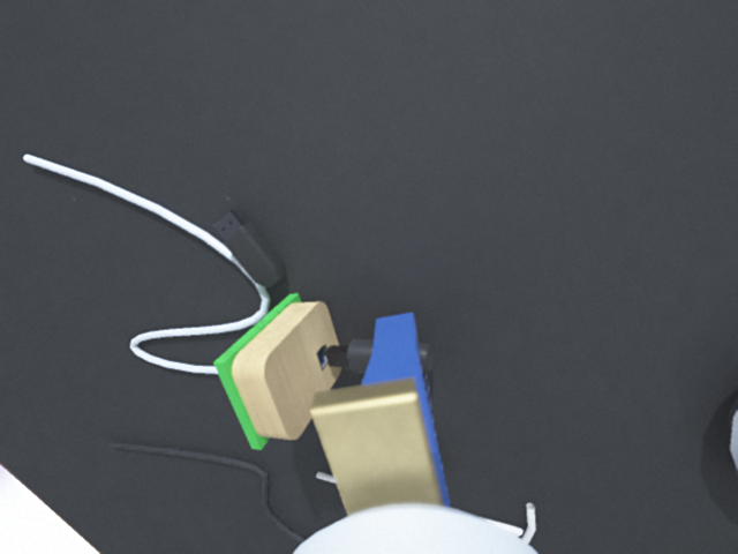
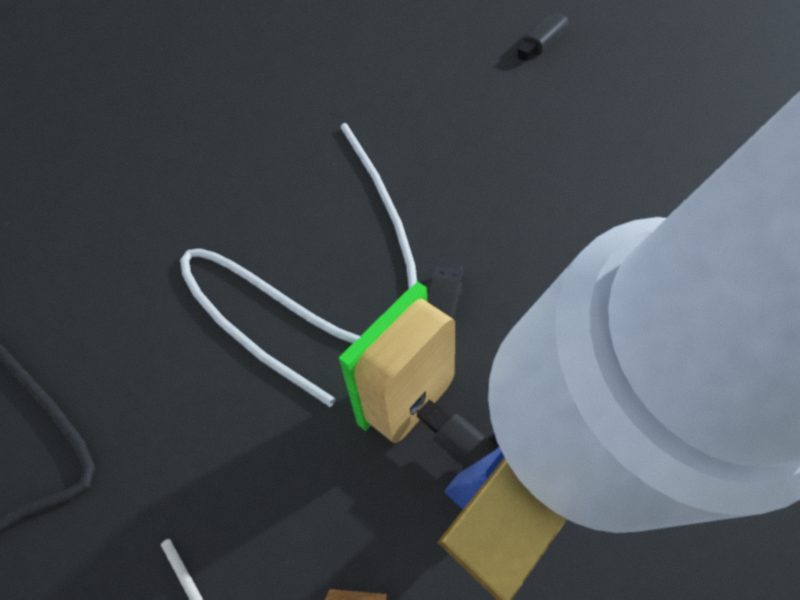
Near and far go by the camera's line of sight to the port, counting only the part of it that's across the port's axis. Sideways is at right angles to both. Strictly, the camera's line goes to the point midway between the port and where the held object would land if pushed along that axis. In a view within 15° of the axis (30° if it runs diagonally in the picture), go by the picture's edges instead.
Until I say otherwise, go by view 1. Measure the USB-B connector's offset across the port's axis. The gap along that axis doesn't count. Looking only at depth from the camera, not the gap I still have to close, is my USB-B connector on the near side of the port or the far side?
It's on the far side.
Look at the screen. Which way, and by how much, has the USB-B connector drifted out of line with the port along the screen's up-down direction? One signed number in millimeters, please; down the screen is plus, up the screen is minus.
-0.8 mm
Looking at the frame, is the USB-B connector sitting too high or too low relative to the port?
Too high
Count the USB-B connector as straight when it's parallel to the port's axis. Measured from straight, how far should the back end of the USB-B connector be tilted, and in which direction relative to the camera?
2°, toward the camera
